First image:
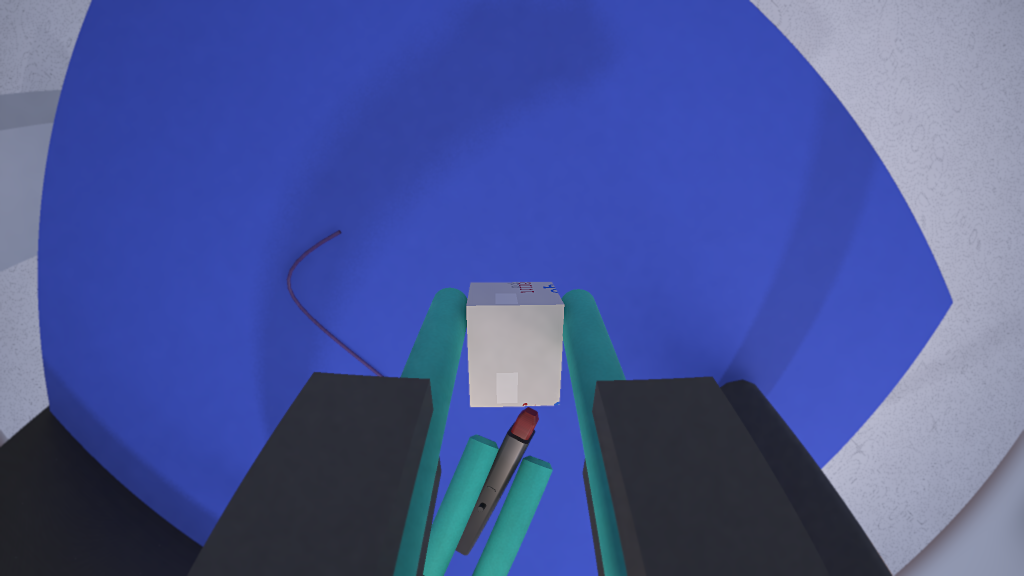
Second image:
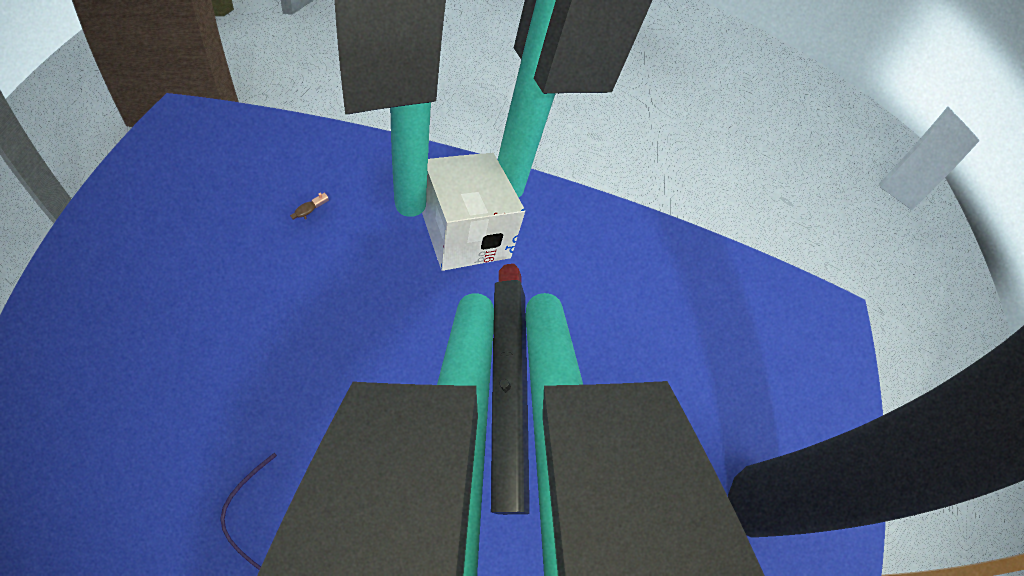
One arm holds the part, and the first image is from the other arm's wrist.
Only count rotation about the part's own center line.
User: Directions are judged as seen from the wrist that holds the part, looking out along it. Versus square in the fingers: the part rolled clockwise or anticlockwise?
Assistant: Anticlockwise
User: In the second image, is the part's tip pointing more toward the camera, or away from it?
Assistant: Away
